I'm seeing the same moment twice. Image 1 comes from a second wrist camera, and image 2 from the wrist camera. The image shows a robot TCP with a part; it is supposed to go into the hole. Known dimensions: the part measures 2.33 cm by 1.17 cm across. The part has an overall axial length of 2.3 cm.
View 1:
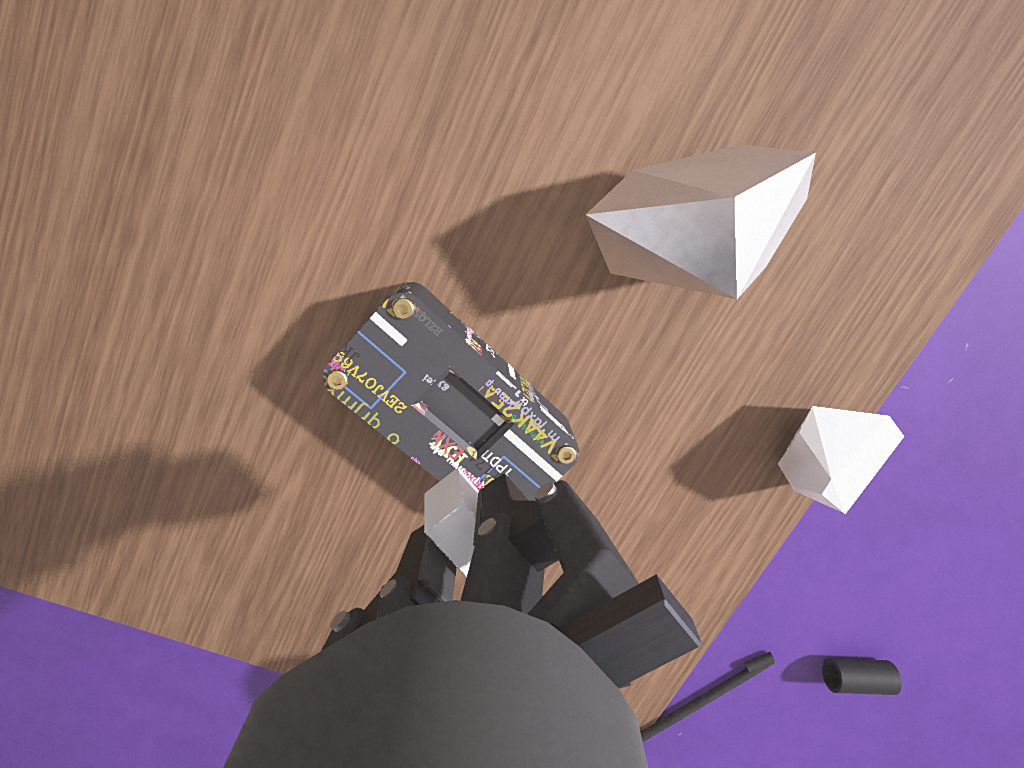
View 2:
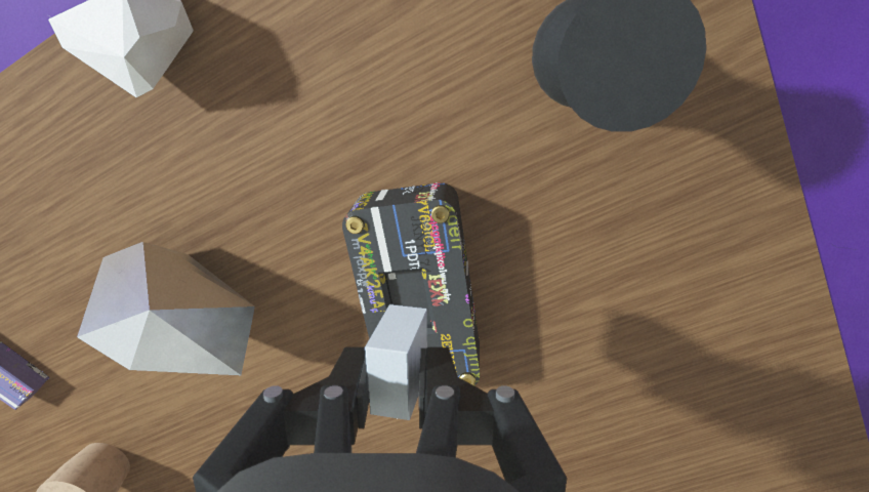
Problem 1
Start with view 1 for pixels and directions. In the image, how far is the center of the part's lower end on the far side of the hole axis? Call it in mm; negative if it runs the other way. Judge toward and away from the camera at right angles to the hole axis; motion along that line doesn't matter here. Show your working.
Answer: View 1: leading end at (467, 509), hole at (463, 414)
View 2: leading end at (409, 338), hole at (408, 303)
Let g be the gap along the axis, d the offset away from view 1's camera, and s the offset to the right in view 1
s ≈ 2.7 mm
In view 1 it looks 26.2 mm out along the axis: 0.37 g + 0.93 d - 0.02 s = 26.2
In view 2 it looks 10.4 mm out along the axis: 0.51 g - 0.77 d - 0.39 s = 10.4
Solving: g = 40.7 mm, d = 12.1 mm
Answer: 12.1
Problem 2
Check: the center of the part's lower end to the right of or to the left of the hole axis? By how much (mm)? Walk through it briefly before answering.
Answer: Leading end at (467, 509), hole at (463, 414)
Gap along the axis ≈ 40.7 mm
Pushed straight in, it lands at (469, 447)
Its miss has a component of 7.9 px right
Scale that way ≈ 2.92 px/mm
Offset = 7.9 / 2.92 = 2.7 mm
Answer: 2.7 mm right
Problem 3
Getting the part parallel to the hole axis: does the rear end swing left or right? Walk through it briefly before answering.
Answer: Leading end at (467, 509)
20 mm back along its center line: (473, 545)
If it were straight, that would be at (466, 552)
The difference has a component of 7.2 px right
At about 4.08 px/mm, that's 7.2 / 4.08 = 1.8 mm
Its rear end leans asin(1.8 / 20) = 5° that way, so its leading end points left
Answer: Left
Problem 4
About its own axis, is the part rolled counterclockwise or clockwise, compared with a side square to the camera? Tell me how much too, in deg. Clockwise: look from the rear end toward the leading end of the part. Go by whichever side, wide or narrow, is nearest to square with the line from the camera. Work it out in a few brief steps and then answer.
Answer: Across its leading end, its midline runs from (451, 522) to (484, 496)
Square to the camera, that would run from (446, 513) to (488, 505)
So it's rolled about 29° counterclockwise
Answer: 29 deg counterclockwise
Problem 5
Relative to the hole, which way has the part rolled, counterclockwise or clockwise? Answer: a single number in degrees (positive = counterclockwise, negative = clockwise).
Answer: -9
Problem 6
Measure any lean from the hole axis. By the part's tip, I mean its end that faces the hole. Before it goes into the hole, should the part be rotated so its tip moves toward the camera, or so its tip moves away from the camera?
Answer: It should be rotated so its tip moves toward the camera.
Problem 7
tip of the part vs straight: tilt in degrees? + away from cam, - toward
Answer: +6°
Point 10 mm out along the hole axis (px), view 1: (462, 426)
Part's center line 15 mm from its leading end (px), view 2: (395, 367)
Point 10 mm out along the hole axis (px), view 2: (404, 316)
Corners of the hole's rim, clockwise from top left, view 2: (383, 276), (421, 272), (431, 330), (396, 333)
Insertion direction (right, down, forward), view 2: [0.08, -0.39, 0.92]
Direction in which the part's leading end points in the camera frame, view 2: [0.21, -0.40, 0.89]
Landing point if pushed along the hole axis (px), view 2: (422, 279)
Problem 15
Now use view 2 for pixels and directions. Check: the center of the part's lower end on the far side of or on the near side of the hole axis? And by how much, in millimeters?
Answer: 11.9 mm to the near side
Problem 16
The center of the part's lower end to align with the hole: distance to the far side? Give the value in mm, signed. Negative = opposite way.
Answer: 11.9
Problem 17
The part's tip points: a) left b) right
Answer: b
